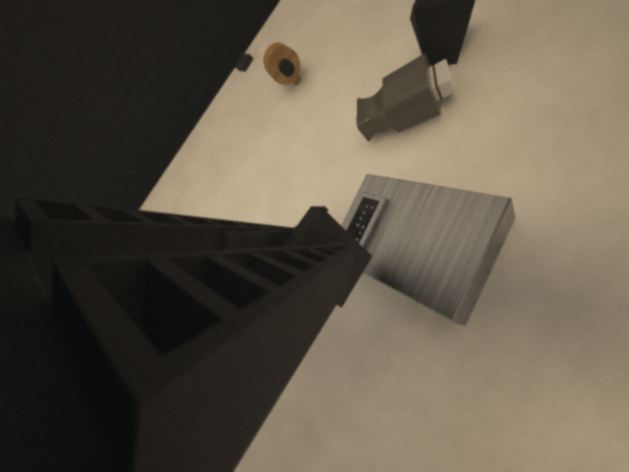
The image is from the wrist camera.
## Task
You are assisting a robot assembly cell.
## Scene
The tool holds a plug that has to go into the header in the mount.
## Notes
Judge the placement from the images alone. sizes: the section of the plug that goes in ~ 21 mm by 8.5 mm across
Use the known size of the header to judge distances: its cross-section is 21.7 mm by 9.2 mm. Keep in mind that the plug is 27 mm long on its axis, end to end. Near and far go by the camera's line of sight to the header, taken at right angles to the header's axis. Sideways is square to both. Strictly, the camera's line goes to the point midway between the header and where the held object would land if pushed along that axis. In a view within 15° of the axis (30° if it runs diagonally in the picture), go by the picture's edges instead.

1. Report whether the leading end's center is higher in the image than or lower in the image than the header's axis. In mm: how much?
Lower, 21.3 mm

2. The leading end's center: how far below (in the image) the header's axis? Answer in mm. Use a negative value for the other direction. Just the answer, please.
+21.3

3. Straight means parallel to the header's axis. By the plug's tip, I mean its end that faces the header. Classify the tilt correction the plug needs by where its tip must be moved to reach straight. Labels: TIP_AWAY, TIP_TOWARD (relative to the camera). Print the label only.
TIP_AWAY

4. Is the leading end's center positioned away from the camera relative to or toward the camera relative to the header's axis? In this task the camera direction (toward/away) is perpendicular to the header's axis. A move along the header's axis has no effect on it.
Toward

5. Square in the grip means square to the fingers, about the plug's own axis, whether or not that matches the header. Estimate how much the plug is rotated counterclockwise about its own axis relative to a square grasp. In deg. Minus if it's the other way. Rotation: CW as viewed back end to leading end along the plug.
-6

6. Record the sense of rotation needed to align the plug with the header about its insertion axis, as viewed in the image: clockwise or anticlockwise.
clockwise

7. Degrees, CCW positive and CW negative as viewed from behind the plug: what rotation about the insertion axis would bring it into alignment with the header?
-6°

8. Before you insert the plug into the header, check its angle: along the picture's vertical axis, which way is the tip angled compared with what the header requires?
Down

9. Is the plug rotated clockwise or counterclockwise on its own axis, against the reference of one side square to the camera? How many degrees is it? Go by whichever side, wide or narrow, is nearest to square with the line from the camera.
Counterclockwise, 13°

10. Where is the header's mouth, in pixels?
(360, 221)

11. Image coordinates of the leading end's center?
(350, 278)

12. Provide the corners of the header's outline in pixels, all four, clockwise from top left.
(363, 196), (380, 200), (357, 248), (341, 240)

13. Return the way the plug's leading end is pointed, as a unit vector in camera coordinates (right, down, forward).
[0.67, 0.61, 0.44]

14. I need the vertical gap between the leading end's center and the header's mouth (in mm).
7.9 mm

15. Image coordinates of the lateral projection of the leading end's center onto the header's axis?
(350, 214)

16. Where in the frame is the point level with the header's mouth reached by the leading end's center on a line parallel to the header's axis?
(361, 282)

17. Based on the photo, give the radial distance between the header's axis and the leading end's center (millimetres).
26.1 mm
